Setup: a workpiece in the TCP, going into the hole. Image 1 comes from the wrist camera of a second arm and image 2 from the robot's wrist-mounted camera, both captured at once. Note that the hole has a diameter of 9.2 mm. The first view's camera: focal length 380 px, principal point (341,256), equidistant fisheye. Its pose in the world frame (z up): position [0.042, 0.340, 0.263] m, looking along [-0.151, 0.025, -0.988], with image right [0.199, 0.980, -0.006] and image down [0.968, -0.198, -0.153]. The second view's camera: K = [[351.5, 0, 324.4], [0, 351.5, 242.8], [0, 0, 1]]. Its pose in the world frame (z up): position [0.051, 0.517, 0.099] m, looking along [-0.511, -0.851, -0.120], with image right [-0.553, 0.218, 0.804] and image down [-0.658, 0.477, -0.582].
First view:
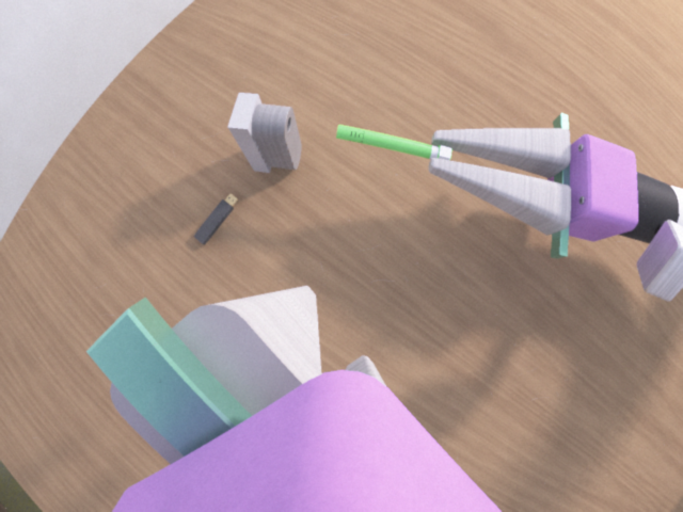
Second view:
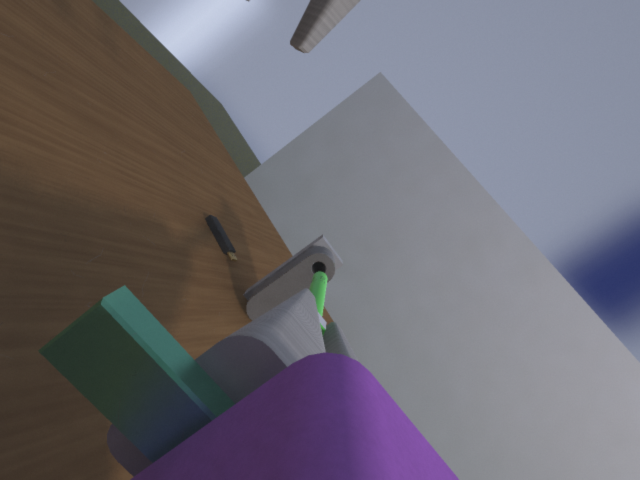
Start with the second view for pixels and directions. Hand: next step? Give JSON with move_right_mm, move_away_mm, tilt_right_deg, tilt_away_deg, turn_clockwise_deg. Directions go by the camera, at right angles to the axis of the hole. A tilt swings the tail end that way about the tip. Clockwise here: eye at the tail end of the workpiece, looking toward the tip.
{"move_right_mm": -1.2, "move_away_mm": 2.7, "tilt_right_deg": 3, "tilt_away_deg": 0, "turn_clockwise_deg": 0}
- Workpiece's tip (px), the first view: (337,131)
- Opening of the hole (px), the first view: (289,125)
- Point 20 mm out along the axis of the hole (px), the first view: (321,129)
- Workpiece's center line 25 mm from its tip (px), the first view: (379,140)
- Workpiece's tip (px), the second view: (320,278)
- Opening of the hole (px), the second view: (318,268)
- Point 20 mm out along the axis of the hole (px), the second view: (317,277)
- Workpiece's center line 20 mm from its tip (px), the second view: (317,290)
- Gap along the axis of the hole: 30.1 mm
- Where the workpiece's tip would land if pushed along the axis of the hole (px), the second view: (320,264)
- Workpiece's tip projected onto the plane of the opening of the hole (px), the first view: (288,124)
